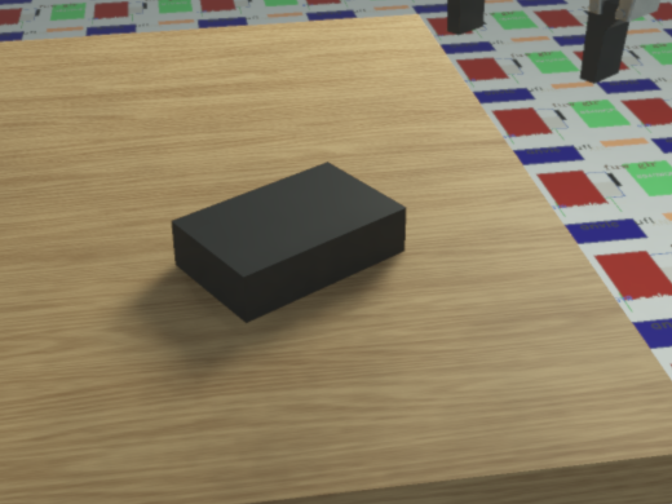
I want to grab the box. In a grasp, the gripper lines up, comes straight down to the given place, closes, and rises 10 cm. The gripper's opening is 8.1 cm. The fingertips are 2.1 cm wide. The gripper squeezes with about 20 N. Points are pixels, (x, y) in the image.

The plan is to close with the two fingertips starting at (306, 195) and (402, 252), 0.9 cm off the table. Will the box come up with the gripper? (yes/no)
yes
